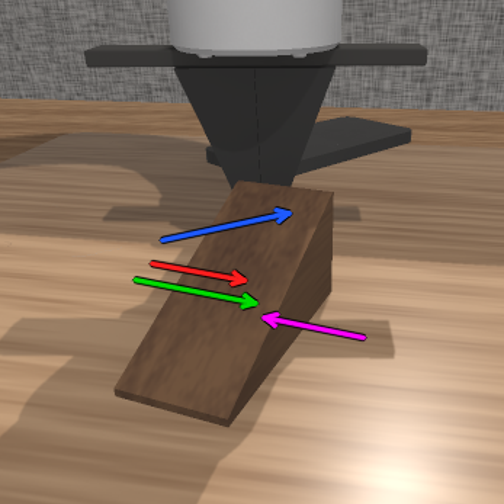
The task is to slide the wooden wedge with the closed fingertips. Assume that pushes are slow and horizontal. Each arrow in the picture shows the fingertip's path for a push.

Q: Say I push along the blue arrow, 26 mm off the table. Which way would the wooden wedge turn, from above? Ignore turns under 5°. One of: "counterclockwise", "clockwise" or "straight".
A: clockwise
